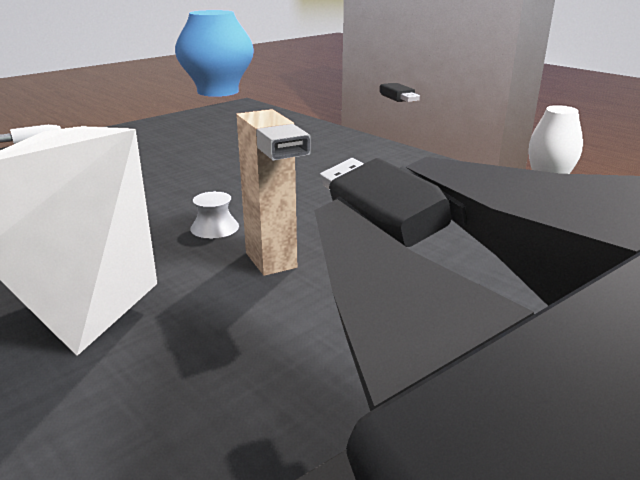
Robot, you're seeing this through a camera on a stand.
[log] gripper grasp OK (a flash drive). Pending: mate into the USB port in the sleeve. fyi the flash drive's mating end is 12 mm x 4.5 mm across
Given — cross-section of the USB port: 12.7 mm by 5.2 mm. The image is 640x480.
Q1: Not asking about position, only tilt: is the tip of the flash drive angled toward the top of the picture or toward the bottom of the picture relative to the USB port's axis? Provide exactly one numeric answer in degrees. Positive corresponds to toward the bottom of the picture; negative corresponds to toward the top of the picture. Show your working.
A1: Tip at (337, 171)
30 mm back along its center line: (392, 202)
If it were straight, that would be at (389, 207)
The difference has a component of 4.0 px toward the top of the picture
At about 3.41 px/mm, that's 4.0 / 3.41 = 1.2 mm
Its back end leans asin(1.2 / 30) = 2° that way, so its tip points toward the bottom of the picture
=> 2
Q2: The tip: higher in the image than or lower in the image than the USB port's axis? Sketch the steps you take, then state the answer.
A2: Tip at (337, 171), USB port at (291, 147)
Gap along the axis ≈ 34.8 mm
Pushed straight in, it lands at (292, 140)
Its miss has a component of 6.8 px toward the top of the picture
Scale that way ≈ 2.69 px/mm
Offset = 6.8 / 2.69 = 2.5 mm
=> higher
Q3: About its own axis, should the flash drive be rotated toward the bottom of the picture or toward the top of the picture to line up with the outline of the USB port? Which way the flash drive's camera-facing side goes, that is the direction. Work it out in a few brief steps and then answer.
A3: Across its tip, its midline runs from (321, 179) to (353, 163)
Matched to the USB port, that would run from (320, 174) to (354, 168)
So it's rolled about 16° toward the bottom of the picture
=> up
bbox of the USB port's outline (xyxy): [274, 138, 307, 156]
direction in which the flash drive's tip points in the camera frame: [-0.47, -0.38, 0.80]
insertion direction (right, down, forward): [-0.44, -0.42, 0.79]
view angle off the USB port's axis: 29°
